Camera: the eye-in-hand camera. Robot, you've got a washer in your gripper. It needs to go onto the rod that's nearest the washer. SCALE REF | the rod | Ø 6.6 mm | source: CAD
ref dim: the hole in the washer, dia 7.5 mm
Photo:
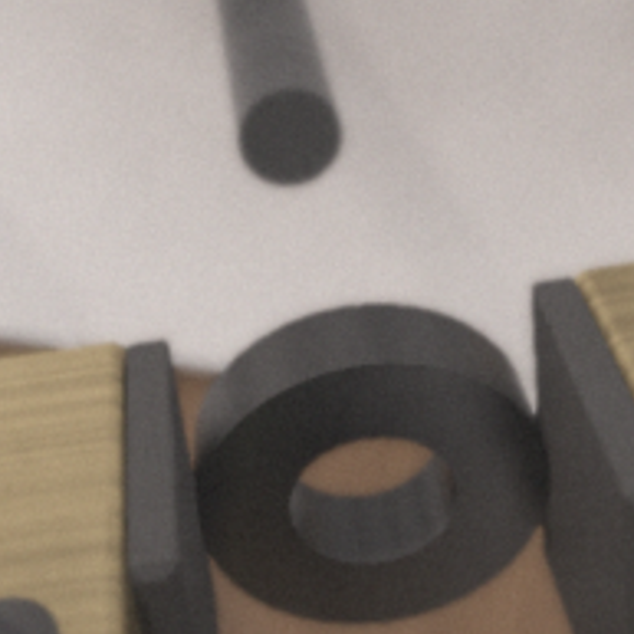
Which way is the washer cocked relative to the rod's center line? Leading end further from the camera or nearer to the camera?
nearer
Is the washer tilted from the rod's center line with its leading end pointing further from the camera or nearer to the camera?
nearer
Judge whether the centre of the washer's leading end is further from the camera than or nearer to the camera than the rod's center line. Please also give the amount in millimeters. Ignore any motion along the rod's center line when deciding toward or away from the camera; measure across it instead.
further, 1.5 mm
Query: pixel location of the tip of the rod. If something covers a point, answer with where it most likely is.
(290, 139)
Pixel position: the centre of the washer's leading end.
(359, 435)
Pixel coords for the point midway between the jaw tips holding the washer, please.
(362, 446)
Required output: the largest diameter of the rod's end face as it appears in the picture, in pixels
107 px
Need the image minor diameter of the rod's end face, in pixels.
97 px
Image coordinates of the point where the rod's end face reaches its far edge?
(300, 186)
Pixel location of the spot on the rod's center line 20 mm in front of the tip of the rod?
(323, 292)
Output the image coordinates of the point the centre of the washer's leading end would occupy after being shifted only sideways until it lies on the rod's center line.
(349, 409)
